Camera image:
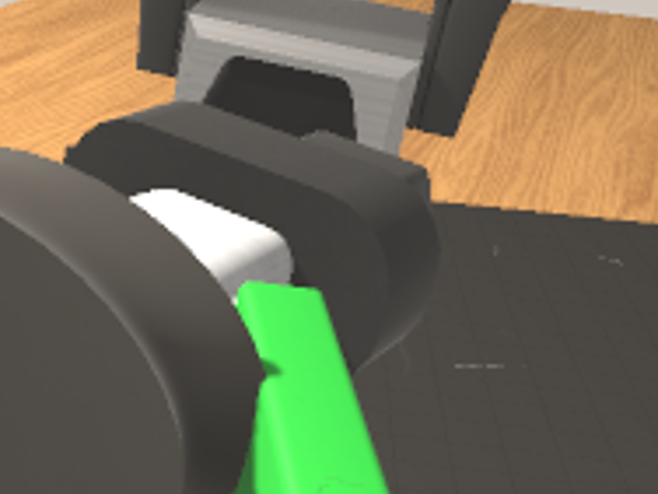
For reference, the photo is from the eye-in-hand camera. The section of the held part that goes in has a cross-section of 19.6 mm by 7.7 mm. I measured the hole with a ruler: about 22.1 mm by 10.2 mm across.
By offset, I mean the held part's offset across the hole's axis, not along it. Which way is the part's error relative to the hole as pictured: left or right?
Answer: Right

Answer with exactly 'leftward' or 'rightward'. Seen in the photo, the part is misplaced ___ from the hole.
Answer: rightward

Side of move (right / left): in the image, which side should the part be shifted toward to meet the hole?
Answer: Left

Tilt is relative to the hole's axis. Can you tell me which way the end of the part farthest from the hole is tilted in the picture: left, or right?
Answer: Left

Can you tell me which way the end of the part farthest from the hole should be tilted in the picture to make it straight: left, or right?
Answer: Right
